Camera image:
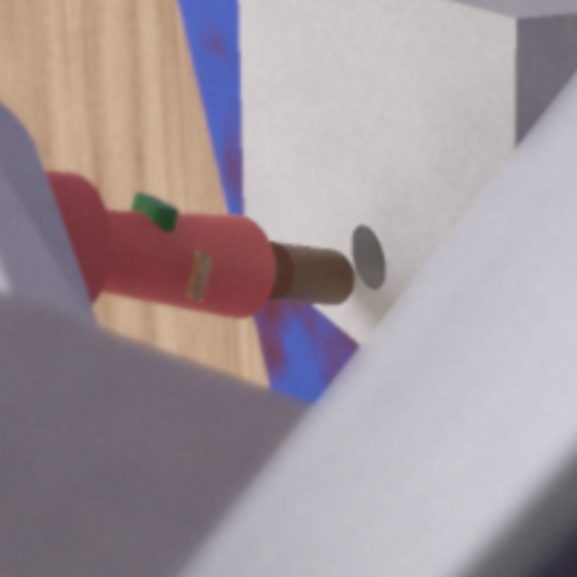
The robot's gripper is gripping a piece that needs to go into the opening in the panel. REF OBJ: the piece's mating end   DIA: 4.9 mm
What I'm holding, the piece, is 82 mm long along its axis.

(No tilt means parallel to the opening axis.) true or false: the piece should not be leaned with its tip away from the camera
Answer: true
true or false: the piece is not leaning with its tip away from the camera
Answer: false
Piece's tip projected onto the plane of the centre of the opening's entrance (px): (357, 274)
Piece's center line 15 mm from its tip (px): (211, 263)
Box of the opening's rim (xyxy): [351, 224, 385, 289]
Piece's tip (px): (333, 277)
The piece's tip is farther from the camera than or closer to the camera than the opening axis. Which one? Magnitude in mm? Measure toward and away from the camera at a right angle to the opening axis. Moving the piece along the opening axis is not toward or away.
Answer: 2.6 mm farther
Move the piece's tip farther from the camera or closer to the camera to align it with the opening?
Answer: Closer
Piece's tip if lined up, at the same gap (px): (343, 260)
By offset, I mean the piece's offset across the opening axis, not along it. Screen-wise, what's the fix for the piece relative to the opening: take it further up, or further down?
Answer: Take it further up on the screen.
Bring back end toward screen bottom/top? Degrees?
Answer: Toward screen bottom, 9°
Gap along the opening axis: 2.4 mm
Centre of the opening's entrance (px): (368, 256)
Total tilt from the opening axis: 26 degrees
